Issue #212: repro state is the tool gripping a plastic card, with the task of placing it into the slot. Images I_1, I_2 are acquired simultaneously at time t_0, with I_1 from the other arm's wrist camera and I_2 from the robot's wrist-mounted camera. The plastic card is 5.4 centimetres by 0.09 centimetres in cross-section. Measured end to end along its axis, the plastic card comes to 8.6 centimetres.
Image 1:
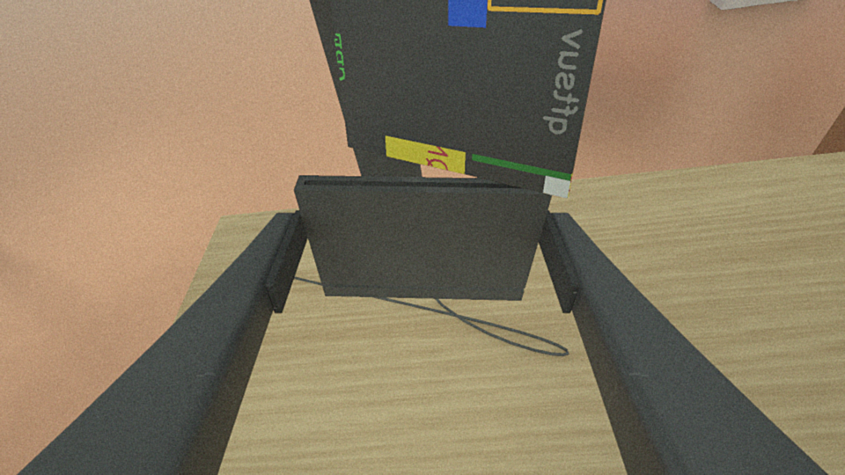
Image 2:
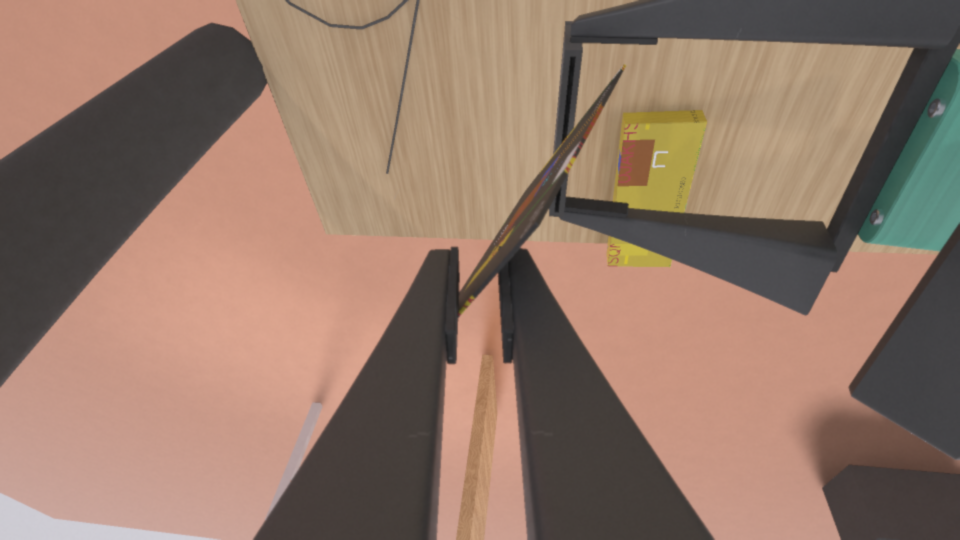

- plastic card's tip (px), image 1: (443, 169)
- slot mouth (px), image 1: (422, 184)
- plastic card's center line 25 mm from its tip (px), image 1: (445, 44)
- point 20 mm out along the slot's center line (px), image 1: (421, 105)
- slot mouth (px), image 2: (563, 142)
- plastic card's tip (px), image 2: (569, 136)
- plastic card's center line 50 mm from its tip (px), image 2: (520, 215)
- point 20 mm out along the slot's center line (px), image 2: (563, 169)
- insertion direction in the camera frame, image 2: [0.14, -0.61, 0.78]
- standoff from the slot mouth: 5.5 mm
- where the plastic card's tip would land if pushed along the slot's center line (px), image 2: (569, 129)
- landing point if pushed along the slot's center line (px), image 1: (442, 188)
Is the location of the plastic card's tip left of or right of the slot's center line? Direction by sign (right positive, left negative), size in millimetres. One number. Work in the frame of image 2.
+1.8
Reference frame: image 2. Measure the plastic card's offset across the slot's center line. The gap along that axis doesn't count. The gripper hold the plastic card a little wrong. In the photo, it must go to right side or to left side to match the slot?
Left side
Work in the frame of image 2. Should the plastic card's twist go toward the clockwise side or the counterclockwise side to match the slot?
counterclockwise
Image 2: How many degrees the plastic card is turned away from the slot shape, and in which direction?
30° clockwise
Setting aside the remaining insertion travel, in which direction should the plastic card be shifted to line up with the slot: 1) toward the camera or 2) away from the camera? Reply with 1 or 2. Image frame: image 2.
2
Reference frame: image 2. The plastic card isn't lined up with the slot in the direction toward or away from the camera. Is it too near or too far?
Too near
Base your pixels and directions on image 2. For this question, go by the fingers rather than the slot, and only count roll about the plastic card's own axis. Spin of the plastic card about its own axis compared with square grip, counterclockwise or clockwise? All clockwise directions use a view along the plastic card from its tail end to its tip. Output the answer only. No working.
clockwise
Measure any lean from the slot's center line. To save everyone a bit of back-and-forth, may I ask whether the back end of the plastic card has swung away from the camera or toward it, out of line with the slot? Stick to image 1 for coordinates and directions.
Away
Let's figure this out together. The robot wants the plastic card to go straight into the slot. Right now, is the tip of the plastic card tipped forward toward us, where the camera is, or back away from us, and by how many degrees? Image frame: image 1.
Forward toward us, 14 degrees.
